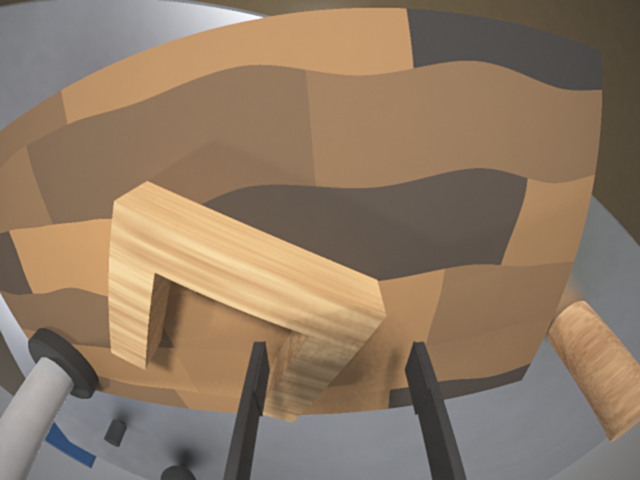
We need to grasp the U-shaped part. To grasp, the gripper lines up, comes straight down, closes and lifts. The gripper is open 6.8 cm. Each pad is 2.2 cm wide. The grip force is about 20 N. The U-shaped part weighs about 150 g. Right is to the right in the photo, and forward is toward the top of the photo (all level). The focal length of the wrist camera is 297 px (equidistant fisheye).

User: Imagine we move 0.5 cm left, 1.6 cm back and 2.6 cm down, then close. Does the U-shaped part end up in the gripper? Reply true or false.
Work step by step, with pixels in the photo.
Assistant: Open fingertips: [269, 339] and [386, 340]
Their height above the table: 1.2 cm
Way in: clear.
The fingers overlap it by 1.8 cm from their tips.
Width at the pads: 3.7 cm
Once gripped, the pads press on it head-on.
Weight: about 150 g
Center of mass: [228, 313], 5.3 cm horizontally from the middle of where it's gripped
The pads can hold that.
Answer: true

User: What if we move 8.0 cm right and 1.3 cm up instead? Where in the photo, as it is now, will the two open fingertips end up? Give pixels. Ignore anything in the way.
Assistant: [438, 372] and [545, 354]

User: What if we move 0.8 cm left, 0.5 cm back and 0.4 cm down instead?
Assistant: [254, 355] and [390, 357]

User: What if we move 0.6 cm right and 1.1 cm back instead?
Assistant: [281, 371] and [414, 369]

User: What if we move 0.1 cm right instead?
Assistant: [270, 356] and [410, 356]

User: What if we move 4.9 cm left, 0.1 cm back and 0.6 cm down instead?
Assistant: [179, 341] and [307, 351]

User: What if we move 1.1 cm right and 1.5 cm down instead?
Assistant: [292, 335] and [421, 334]

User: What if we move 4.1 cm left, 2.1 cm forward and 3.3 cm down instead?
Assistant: [201, 279] and [325, 283]

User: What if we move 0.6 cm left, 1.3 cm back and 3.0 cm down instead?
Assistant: [267, 331] and [383, 333]
